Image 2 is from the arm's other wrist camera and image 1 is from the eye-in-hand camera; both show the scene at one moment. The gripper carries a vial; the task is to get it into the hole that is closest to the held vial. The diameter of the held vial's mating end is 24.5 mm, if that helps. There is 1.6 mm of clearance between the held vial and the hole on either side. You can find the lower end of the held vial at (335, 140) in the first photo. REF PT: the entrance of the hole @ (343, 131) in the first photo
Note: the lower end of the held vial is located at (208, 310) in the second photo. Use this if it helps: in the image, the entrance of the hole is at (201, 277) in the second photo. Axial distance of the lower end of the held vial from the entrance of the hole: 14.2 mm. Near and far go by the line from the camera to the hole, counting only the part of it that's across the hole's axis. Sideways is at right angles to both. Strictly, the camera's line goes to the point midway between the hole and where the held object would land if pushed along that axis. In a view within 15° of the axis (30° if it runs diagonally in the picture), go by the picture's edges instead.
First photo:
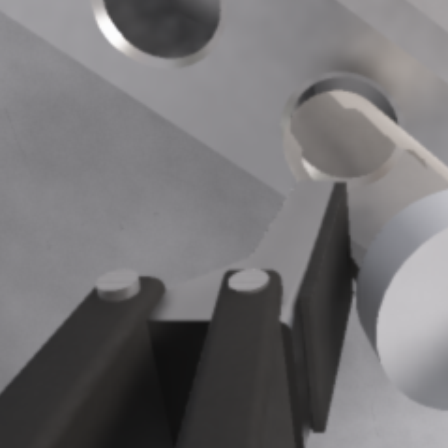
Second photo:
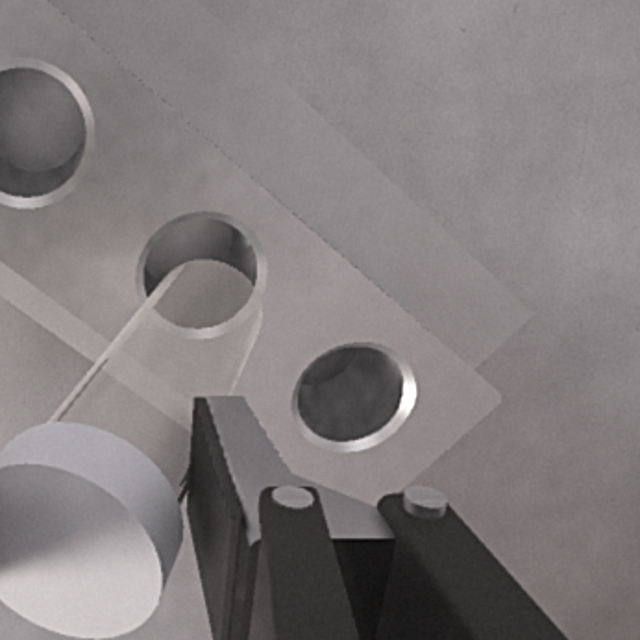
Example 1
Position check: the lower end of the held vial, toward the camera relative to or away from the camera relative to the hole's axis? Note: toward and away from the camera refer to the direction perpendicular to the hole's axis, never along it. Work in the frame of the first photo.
Toward
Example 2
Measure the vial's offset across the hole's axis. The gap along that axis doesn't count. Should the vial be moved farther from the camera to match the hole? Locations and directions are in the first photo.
Yes
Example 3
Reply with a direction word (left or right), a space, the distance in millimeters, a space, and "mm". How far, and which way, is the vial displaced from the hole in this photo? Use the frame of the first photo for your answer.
left 1 mm
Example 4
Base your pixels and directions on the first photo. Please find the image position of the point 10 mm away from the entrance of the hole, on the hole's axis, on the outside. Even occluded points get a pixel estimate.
(338, 146)
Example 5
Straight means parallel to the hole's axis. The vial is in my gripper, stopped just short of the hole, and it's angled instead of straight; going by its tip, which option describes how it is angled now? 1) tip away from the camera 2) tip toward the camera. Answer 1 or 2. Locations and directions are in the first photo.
1
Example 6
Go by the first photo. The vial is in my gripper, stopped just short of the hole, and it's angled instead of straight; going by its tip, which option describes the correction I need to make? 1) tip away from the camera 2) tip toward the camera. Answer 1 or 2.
2
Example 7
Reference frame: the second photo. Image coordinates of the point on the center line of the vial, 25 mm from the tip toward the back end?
(178, 358)
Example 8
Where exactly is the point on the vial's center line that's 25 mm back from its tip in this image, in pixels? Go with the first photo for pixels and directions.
(362, 173)
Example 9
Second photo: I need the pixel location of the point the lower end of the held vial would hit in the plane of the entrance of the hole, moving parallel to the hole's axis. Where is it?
(200, 290)
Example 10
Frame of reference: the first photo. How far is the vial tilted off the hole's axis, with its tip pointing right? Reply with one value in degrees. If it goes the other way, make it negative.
-18
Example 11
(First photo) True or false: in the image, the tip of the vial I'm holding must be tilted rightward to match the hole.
True
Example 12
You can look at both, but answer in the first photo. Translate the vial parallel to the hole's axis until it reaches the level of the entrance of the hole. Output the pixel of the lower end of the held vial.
(343, 119)
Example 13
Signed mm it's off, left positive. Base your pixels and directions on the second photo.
2 mm
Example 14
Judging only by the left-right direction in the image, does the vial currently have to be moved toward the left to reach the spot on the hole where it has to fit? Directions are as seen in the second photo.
No
